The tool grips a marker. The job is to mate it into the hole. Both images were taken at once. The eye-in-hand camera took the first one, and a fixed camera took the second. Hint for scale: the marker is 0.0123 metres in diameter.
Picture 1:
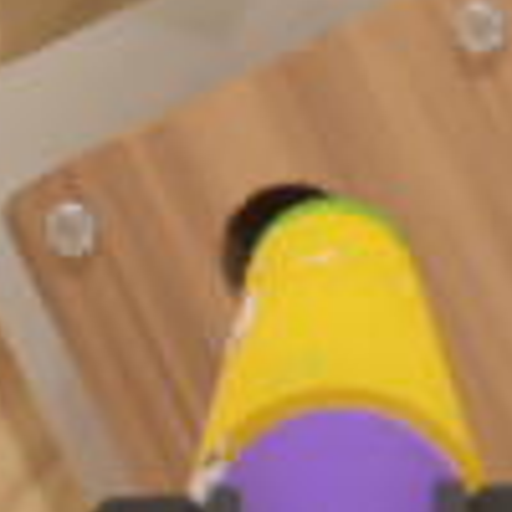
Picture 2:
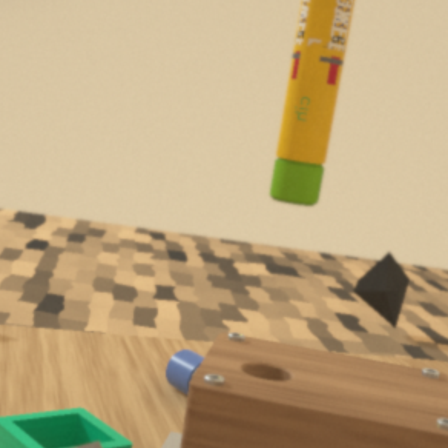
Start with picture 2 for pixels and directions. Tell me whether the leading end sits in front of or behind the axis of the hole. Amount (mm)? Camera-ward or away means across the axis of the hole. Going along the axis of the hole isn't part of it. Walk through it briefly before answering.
Leading end at [293, 202], hole at [267, 371]
Gap along the axis ≈ 42.9 mm
Pushed straight in, it lands at [264, 365]
Its miss has a component of 5.1 px away from the viewer
Scale that way ≈ 1.11 px/mm
Offset = 5.1 / 1.11 = 4.6 mm
=> behind, 4.6 mm
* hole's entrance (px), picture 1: [291, 254]
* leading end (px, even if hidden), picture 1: [330, 280]
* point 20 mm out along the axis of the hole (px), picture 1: [287, 281]
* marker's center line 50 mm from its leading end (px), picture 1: [334, 399]
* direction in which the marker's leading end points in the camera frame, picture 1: [-0.04, -0.03, 1.00]
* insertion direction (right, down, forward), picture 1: [-0.04, -0.03, 1.00]
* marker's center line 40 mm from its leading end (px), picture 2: [322, 32]
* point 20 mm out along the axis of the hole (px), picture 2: [280, 295]
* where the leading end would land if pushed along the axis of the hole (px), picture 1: [329, 222]
